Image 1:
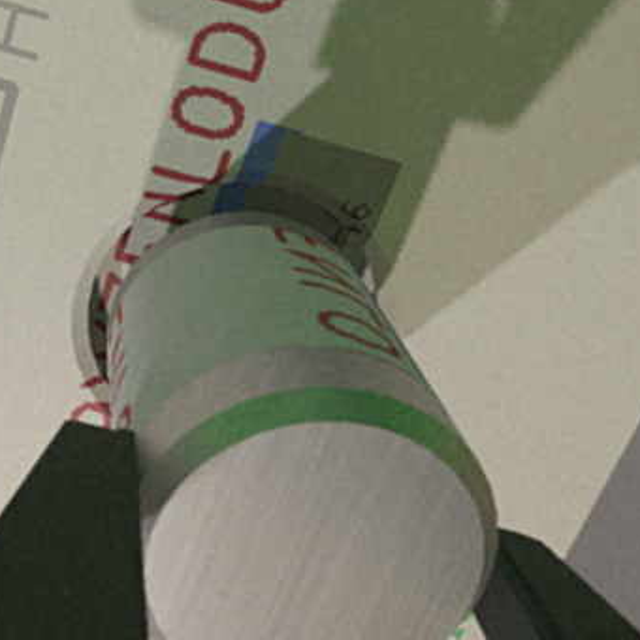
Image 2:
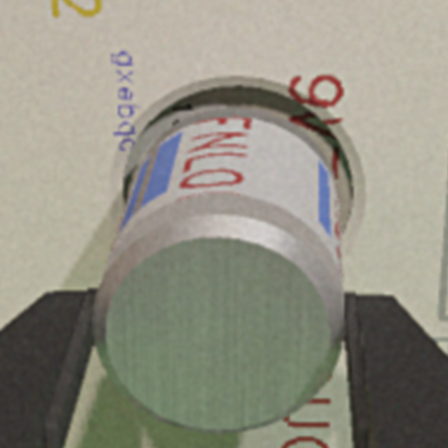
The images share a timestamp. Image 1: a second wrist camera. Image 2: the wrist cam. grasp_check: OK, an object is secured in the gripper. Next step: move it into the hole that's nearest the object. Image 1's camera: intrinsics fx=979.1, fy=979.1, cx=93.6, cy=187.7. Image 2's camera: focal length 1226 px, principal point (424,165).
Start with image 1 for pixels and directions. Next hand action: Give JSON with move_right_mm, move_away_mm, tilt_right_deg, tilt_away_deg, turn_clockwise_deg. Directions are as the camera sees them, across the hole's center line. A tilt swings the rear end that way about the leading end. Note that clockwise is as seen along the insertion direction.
{"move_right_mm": -0.1, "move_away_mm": -0.1, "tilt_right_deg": -1, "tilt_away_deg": 0, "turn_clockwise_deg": 0}
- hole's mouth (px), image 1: (233,324)
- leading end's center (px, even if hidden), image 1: (235,326)
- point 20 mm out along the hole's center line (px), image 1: (259,412)
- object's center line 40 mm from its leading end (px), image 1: (305,542)
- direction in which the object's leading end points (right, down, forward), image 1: [-0.01, -0.33, 0.94]
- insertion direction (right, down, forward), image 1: [0.00, -0.33, 0.94]
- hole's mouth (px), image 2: (238,197)
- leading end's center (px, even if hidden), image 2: (237,198)
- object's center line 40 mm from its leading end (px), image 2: (220,323)
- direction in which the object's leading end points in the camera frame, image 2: [-0.09, -0.38, 0.92]
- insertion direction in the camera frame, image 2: [-0.10, -0.38, 0.92]
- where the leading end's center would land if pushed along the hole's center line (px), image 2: (237,197)
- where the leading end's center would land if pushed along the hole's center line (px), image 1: (235,325)
